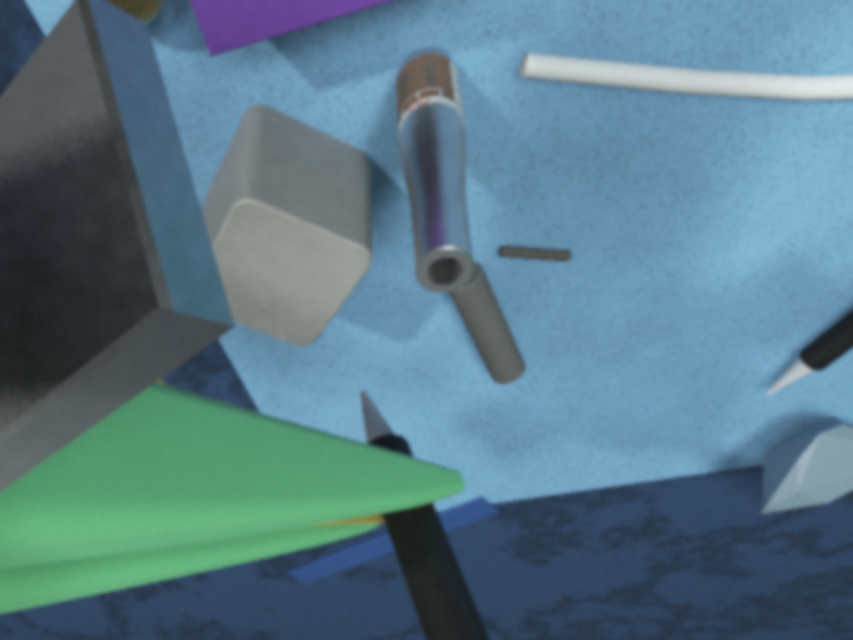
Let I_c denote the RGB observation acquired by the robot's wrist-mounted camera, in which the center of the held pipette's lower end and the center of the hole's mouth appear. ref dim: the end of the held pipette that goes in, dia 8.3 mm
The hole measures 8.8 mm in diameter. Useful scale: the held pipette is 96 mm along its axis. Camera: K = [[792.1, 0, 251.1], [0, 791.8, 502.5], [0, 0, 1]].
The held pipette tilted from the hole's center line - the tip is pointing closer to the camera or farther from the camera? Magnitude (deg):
farther, 5 degrees
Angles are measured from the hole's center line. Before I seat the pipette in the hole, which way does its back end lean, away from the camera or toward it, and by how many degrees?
Toward the camera, by 5 degrees.
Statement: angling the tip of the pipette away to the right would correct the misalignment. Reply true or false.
true
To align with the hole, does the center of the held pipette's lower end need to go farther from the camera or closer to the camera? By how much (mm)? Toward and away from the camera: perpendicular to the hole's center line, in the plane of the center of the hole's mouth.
closer, 18.6 mm
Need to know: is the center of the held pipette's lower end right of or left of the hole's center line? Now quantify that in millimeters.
left, 21.7 mm
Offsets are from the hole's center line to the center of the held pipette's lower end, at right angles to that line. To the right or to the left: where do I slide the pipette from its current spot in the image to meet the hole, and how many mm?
To the right, 21.7 mm
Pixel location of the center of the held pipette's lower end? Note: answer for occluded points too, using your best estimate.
(363, 393)
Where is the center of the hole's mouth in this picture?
(444, 271)
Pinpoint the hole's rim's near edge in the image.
(444, 257)
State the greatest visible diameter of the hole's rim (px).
36 px
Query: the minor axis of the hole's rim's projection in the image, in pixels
27 px
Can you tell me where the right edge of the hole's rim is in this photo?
(462, 269)
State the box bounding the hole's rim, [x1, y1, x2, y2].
[426, 257, 462, 285]
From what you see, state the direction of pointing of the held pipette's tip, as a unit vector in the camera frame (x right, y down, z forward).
[-0.16, -0.74, 0.65]
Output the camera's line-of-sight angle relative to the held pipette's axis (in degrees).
44 degrees
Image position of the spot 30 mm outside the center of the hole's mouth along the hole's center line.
(453, 359)
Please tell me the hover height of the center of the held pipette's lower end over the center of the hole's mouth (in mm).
21.5 mm
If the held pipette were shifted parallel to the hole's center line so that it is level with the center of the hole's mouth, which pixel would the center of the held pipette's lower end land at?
(362, 333)
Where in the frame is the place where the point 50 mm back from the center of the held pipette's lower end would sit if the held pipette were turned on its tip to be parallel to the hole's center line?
(364, 561)
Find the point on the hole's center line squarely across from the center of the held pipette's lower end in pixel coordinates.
(450, 332)
